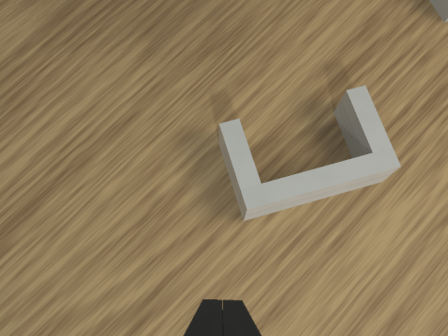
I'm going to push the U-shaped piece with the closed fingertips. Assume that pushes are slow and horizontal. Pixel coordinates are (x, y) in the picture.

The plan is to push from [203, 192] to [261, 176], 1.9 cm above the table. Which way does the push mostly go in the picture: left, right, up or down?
right

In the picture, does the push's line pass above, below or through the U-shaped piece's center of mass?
Through it

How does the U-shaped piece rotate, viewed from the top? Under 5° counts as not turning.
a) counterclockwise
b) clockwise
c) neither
c
